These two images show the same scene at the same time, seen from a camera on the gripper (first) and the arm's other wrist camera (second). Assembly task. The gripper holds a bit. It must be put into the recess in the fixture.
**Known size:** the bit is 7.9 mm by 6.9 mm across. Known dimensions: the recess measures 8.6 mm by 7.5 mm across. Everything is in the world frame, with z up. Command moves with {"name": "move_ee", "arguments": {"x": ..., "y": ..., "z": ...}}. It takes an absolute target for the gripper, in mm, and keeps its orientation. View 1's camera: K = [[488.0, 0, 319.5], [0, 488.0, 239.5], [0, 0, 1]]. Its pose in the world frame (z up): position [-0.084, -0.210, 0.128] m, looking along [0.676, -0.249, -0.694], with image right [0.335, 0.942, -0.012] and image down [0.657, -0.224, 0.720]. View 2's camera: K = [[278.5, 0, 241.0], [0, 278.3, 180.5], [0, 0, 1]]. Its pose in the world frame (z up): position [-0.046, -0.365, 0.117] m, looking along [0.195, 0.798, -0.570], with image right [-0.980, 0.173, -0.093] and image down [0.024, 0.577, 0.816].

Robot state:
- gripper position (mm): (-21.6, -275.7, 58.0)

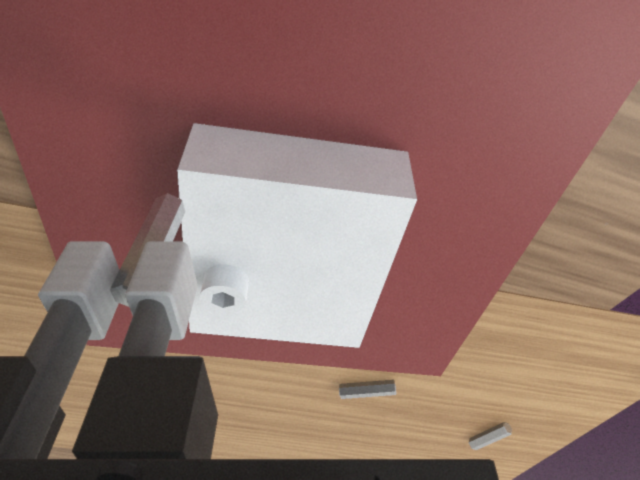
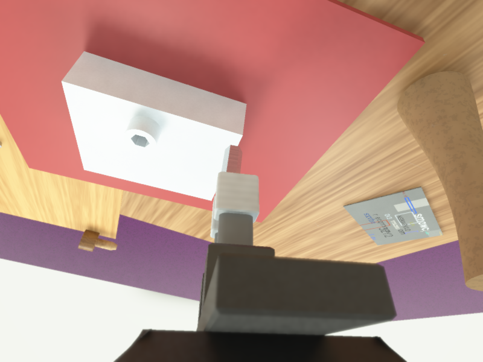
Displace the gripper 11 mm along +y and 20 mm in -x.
{"name": "move_ee", "arguments": {"x": -41.6, "y": -264.7, "z": 58.0}}
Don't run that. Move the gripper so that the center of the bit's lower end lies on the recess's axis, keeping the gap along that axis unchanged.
{"name": "move_ee", "arguments": {"x": 20.7, "y": -283.4, "z": 58.0}}
